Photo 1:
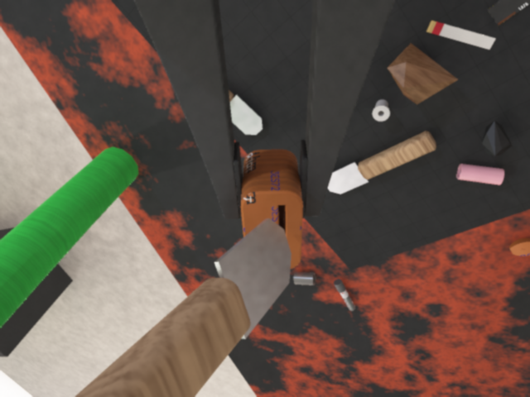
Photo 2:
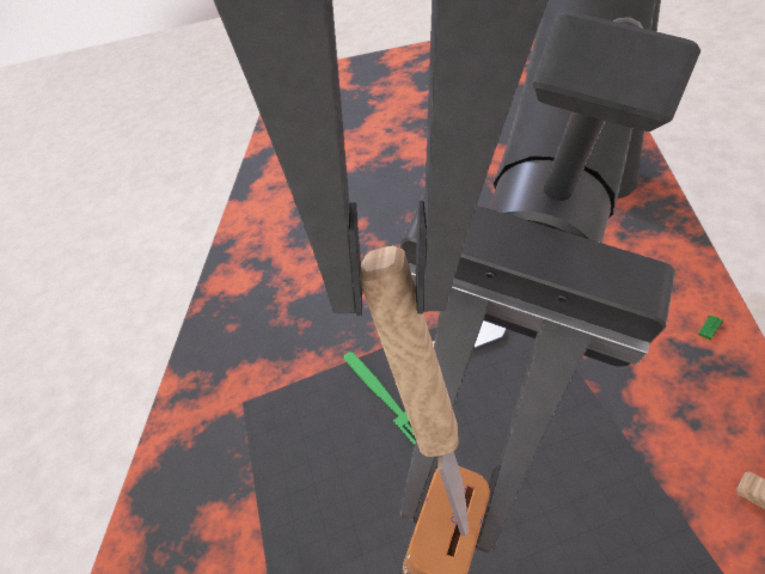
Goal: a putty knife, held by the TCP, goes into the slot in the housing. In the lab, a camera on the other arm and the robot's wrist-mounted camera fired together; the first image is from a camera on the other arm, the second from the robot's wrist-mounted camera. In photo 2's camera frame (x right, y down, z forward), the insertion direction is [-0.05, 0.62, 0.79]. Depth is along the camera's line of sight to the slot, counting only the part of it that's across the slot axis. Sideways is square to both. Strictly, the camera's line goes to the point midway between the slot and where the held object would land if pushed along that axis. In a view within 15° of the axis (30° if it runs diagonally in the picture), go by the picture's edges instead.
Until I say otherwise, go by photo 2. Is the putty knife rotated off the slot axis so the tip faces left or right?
Right
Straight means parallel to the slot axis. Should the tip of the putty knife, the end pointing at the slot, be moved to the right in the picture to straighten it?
No
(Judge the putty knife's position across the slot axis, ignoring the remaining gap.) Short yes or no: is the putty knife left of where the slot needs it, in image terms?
No
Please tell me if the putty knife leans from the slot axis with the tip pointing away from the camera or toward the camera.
Toward
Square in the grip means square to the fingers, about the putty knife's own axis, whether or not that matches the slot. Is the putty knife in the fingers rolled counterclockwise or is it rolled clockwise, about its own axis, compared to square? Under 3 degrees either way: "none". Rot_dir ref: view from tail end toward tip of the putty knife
Clockwise
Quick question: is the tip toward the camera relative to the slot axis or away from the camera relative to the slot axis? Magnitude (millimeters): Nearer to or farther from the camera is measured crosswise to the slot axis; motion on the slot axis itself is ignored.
0 mm
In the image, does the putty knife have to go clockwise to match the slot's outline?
Yes.
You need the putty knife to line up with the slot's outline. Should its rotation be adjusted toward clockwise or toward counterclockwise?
It should be adjusted toward clockwise.
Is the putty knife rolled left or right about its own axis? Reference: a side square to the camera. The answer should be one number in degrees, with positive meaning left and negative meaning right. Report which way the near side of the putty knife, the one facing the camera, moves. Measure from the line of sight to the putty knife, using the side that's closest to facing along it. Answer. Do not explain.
12
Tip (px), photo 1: (286,241)
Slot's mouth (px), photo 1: (282,233)
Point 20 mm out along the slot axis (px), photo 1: (284,272)
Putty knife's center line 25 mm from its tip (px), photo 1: (255,274)
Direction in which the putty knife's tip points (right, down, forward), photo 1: [0.46, -0.34, 0.82]
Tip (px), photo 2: (466,519)
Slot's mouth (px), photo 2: (461,519)
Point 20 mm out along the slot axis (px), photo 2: (470,503)
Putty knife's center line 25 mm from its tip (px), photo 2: (450,472)
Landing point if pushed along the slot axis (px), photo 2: (464,523)
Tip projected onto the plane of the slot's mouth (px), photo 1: (286,234)
